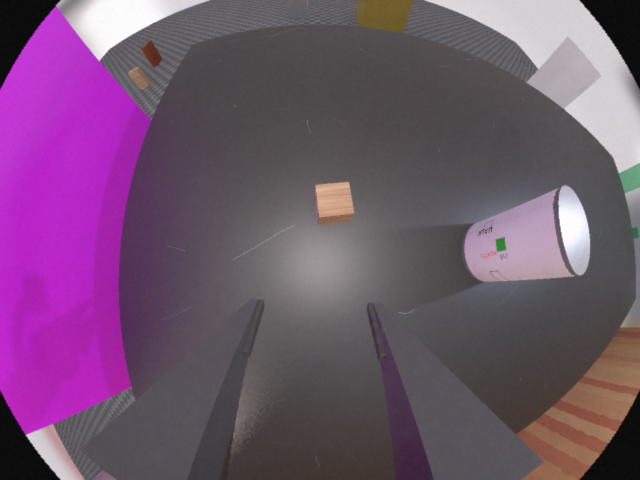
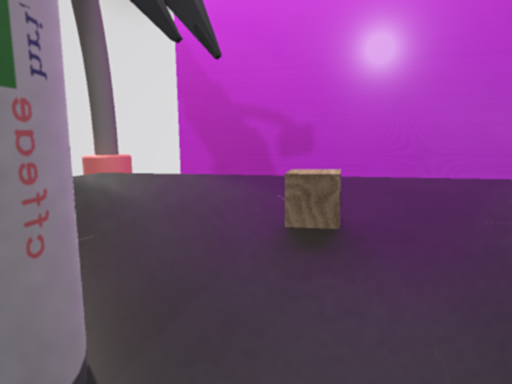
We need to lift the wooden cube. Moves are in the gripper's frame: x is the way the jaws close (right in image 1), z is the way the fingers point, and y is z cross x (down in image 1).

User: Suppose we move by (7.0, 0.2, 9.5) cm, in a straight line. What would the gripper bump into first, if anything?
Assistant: Nothing
